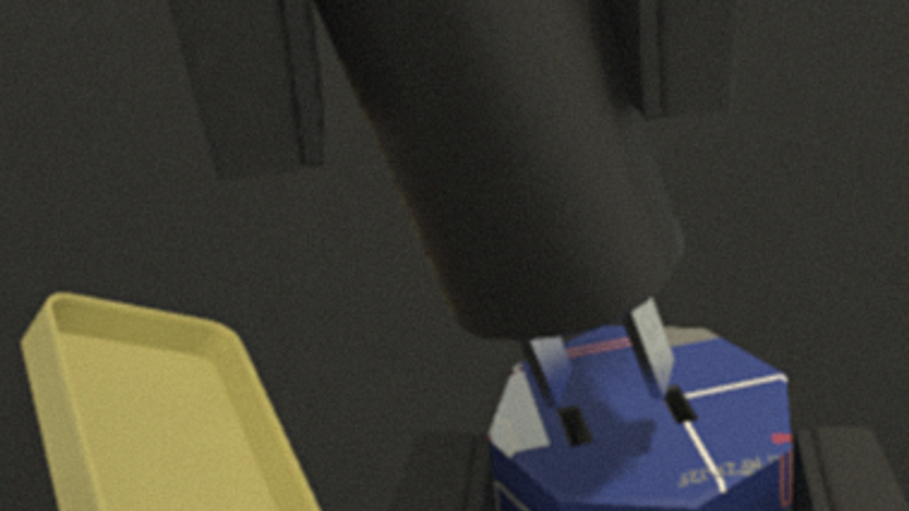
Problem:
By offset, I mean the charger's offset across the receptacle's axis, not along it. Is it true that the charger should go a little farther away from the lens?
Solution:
Yes

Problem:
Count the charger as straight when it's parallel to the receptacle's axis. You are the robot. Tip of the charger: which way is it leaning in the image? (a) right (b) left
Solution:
a

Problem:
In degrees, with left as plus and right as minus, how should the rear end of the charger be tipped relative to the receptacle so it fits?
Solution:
-15°

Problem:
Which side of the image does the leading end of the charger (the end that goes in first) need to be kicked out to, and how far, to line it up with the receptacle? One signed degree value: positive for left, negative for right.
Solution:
15°

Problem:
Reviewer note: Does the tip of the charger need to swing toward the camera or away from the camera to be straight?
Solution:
The tip needs to swing 6° toward the camera.

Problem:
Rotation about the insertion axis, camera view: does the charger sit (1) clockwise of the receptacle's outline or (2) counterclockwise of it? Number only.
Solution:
1

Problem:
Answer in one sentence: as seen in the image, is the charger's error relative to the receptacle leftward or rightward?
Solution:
Its error is leftward.

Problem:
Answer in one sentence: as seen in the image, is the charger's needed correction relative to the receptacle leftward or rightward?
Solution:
Its needed correction is rightward.

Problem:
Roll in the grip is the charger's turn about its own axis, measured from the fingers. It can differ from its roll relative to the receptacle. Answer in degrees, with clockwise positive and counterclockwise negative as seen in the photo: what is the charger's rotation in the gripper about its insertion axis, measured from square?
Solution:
+30°

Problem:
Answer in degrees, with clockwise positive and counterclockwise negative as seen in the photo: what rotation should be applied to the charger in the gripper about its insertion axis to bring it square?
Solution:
-30°

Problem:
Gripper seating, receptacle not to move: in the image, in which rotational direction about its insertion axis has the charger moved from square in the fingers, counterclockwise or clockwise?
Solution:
Clockwise
